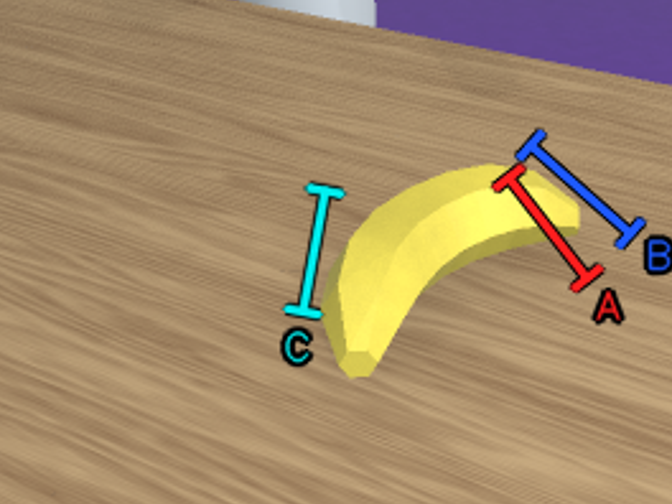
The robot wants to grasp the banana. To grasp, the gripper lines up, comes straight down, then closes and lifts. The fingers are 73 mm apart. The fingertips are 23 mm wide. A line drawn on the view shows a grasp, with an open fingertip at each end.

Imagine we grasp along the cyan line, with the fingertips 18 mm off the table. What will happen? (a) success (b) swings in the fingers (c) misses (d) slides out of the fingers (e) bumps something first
d
